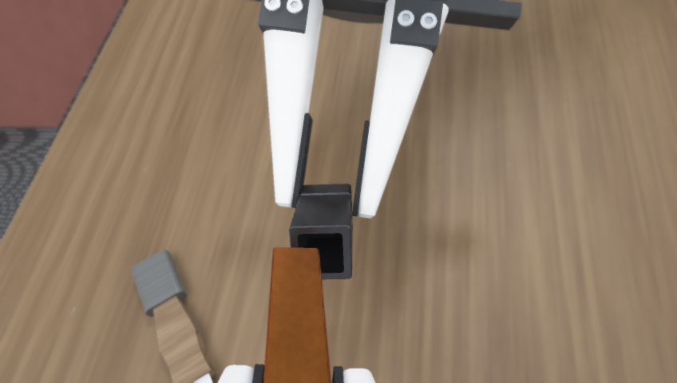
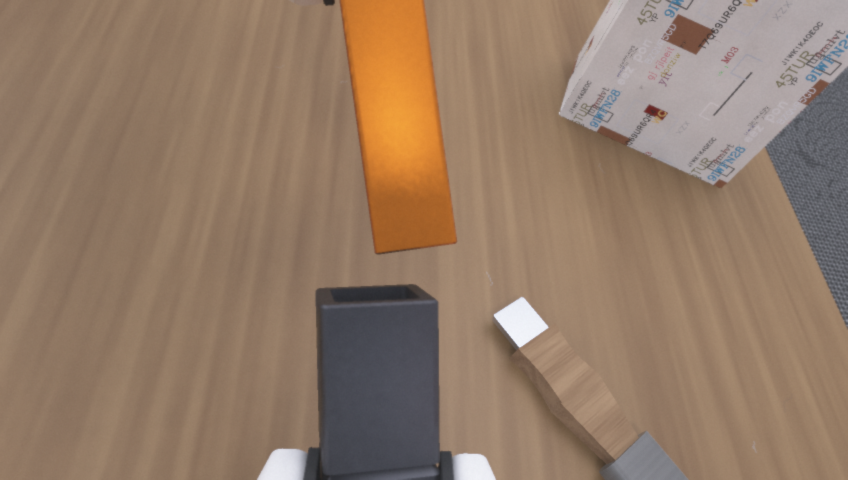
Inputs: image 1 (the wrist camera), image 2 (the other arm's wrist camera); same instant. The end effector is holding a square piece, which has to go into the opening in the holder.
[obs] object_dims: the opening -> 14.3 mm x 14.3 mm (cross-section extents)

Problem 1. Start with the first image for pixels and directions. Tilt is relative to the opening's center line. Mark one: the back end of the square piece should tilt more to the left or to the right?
left
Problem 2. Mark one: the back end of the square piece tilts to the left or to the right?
right
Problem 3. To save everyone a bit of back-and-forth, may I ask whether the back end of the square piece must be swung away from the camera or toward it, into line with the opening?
Toward
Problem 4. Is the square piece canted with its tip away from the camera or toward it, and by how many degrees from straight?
Tip toward the camera, 3°
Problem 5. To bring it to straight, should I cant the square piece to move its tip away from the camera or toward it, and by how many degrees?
Tip away from the camera, 3°
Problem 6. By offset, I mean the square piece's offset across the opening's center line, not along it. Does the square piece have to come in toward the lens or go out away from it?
in
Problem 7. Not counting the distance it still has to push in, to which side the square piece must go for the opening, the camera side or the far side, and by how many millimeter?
To the camera side, 1.8 mm.
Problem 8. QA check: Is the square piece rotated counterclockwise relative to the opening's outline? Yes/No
No
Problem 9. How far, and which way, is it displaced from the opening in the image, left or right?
7.2 mm left
